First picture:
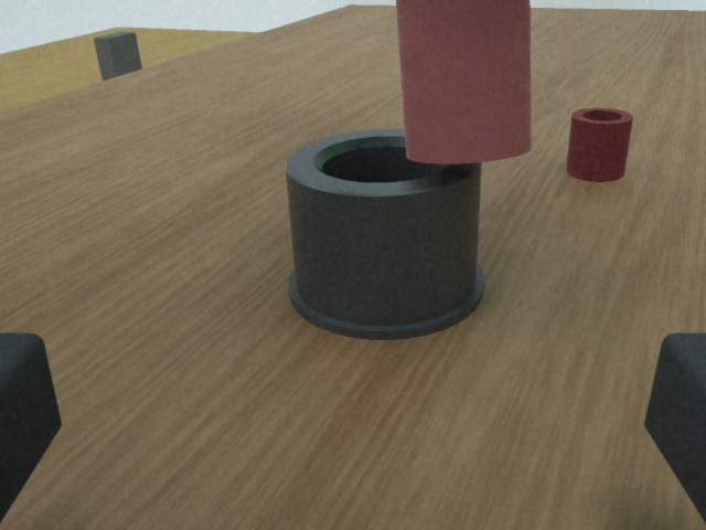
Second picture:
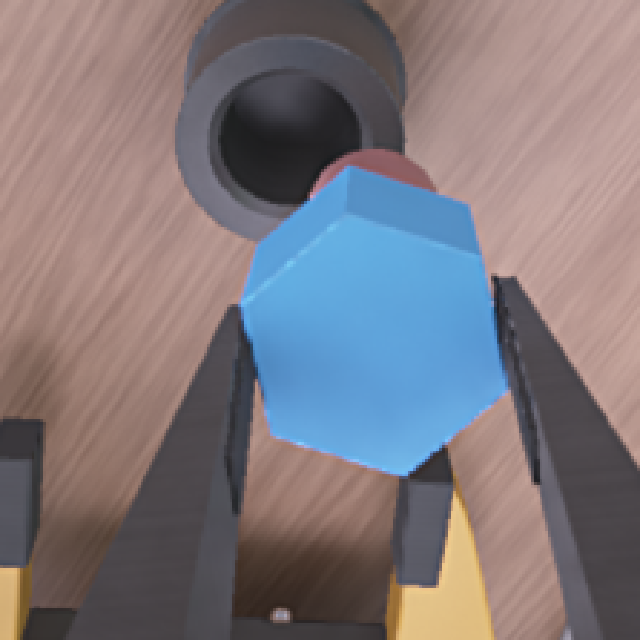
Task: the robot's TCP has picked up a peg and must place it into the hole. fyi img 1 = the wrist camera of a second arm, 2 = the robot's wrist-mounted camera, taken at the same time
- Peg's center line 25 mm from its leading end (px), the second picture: (375, 259)
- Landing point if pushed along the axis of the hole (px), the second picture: (374, 204)

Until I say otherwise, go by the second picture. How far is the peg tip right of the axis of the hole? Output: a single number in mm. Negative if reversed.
16.5

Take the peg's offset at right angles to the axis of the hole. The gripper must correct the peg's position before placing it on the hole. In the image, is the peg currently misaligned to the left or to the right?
To the right
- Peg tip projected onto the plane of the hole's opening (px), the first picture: (467, 170)

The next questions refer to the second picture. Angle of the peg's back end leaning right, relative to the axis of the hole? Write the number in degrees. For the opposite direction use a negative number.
-1.9

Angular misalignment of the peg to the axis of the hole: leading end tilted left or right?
Right
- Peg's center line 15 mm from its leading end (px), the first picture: (465, 78)

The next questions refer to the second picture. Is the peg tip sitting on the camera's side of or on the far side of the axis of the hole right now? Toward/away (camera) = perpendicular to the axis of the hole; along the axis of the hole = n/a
Far side

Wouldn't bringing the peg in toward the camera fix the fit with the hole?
Yes
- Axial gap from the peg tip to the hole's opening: 4.2 mm
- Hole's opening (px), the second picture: (290, 145)
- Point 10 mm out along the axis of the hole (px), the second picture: (288, 167)
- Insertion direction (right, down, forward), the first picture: [0.04, 0.88, 0.47]
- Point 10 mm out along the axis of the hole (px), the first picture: (381, 114)
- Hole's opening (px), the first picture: (382, 157)
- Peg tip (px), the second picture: (374, 214)
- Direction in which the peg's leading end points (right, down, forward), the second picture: [0.02, -0.15, 0.99]

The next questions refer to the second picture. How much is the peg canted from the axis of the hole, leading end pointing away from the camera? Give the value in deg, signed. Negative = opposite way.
9.6

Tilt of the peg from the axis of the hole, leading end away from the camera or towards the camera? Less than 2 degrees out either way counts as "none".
Away
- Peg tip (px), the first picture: (467, 151)
